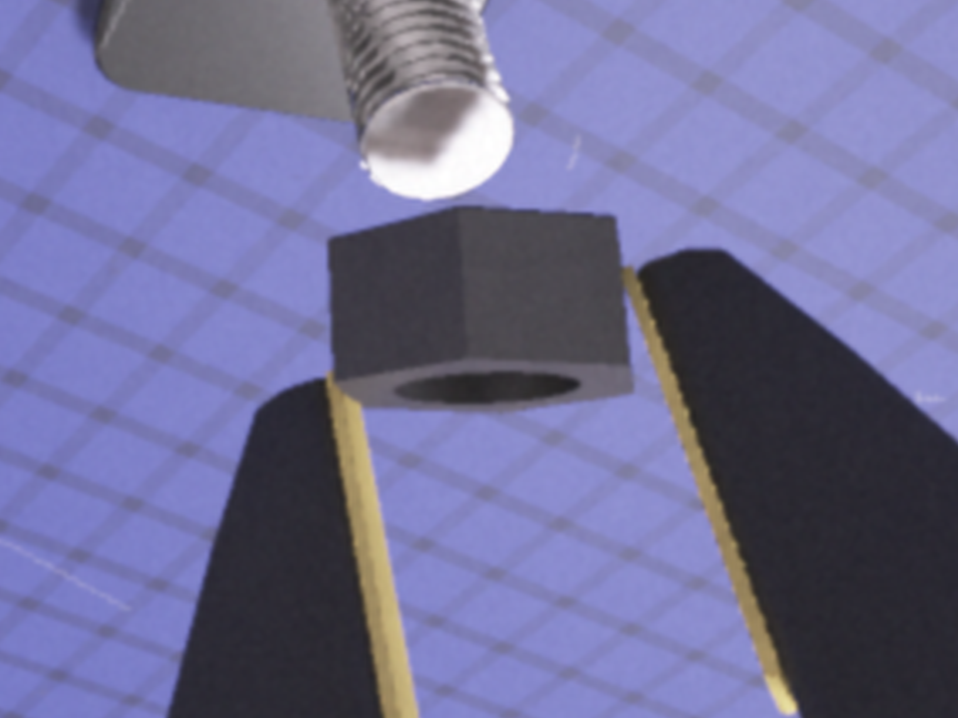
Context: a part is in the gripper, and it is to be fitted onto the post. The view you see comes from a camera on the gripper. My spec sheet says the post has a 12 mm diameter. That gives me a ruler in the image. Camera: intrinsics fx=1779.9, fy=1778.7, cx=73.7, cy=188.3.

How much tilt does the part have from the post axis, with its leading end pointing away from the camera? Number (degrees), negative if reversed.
-29.9
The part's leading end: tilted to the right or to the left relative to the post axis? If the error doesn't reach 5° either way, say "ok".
Right
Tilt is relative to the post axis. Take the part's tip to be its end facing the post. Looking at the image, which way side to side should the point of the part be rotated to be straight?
Left
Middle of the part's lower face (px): [476, 245]
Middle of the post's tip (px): [437, 143]
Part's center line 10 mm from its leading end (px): [485, 385]
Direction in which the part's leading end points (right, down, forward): [0.00, -0.96, 0.29]
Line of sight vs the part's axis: 75.6°
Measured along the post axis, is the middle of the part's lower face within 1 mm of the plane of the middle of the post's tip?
No
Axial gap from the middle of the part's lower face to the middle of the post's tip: 12 mm
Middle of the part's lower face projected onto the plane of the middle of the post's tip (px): [445, 132]
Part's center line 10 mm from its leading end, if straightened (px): [505, 349]
